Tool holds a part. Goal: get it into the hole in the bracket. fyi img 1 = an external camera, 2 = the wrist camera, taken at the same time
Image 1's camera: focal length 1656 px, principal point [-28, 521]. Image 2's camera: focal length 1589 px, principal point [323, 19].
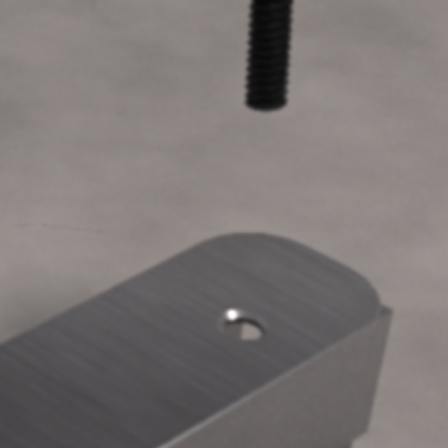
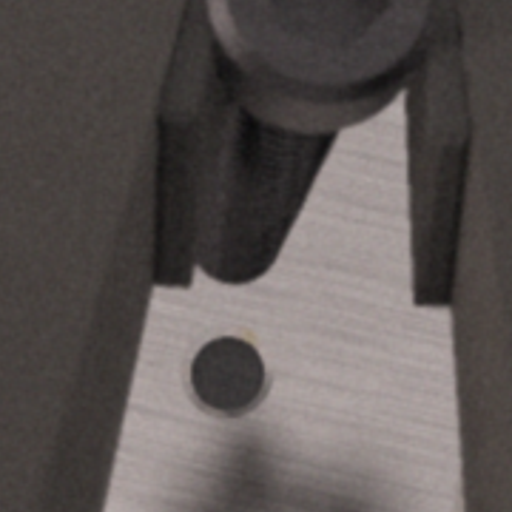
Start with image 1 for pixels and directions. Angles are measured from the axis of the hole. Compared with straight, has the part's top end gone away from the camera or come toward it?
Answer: Away
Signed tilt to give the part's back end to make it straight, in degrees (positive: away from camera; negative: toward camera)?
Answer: -5°
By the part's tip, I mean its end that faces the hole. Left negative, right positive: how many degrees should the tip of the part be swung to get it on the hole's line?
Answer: -5°
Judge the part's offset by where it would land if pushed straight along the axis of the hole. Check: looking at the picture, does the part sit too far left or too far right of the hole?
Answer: Too far left
